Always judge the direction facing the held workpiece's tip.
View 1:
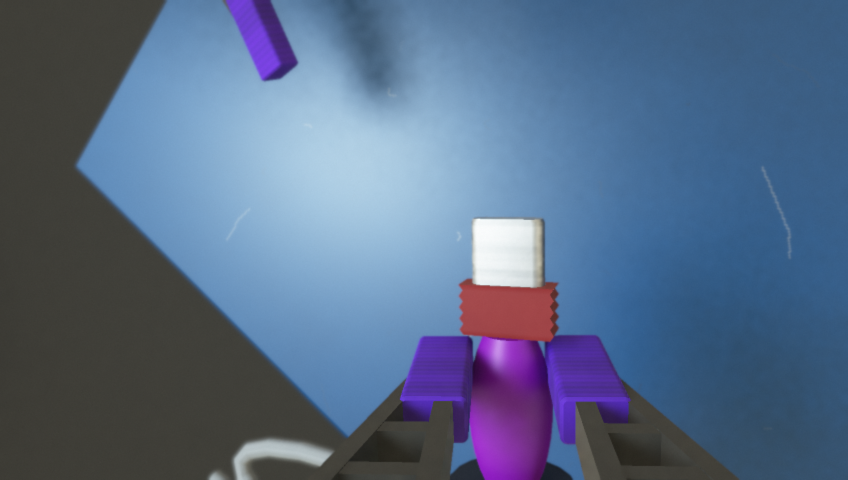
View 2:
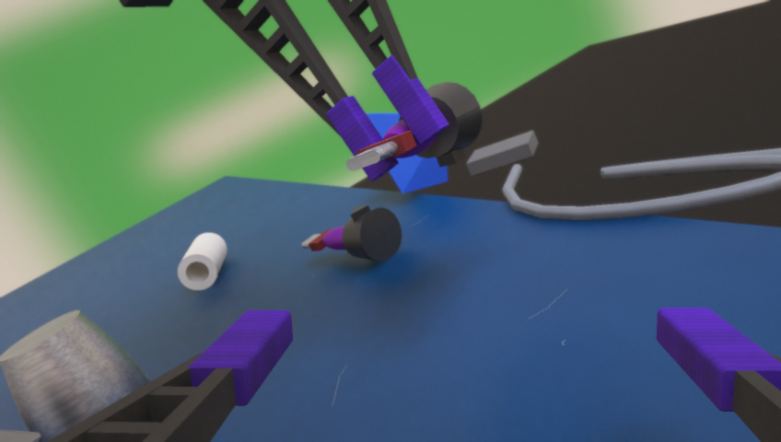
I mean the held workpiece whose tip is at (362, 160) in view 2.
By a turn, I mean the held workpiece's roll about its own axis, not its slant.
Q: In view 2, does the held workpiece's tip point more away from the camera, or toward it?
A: toward
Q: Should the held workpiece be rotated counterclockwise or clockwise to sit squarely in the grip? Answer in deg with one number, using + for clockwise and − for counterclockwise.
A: -15
